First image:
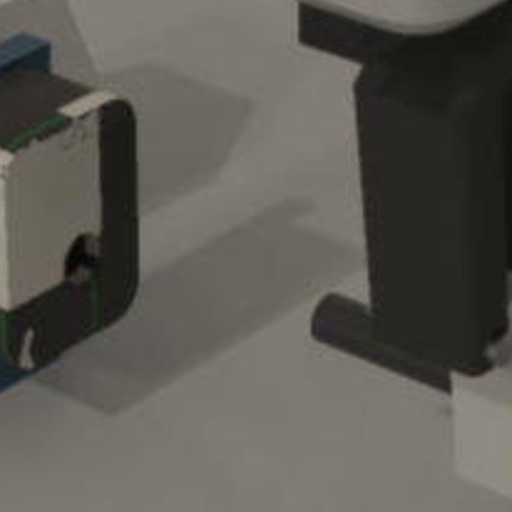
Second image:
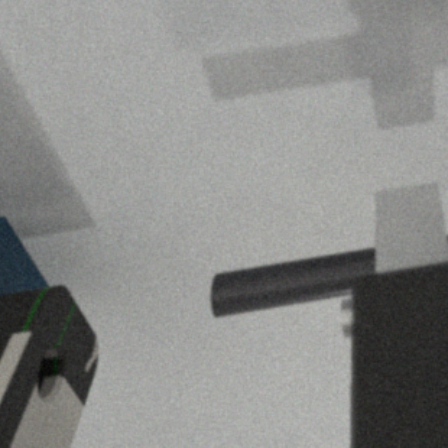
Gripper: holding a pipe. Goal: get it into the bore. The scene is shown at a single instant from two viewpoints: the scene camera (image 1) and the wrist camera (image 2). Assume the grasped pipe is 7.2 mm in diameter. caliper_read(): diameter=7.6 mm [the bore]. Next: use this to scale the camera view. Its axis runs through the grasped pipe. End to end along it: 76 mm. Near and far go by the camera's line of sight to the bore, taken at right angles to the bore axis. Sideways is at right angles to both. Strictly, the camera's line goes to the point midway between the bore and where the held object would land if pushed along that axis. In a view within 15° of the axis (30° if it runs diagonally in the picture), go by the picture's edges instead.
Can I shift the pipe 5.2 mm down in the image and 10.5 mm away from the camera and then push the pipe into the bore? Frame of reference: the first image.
Not yet. That move goes the wrong way. Move the pipe 5.2 mm down in the image and 10.5 mm toward the camera. Then push it straight in.
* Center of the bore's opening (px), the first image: (85, 260)
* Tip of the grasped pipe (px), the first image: (327, 317)
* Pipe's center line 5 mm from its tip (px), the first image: (356, 328)
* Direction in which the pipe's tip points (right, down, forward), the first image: [-0.69, -0.32, 0.66]
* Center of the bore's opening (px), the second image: (52, 372)
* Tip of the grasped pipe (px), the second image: (216, 295)
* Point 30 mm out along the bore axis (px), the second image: (211, 344)
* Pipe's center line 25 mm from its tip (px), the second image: (350, 272)
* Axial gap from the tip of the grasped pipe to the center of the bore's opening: 33.6 mm
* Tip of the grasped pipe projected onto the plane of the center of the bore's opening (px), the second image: (32, 326)
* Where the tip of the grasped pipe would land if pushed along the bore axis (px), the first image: (141, 243)
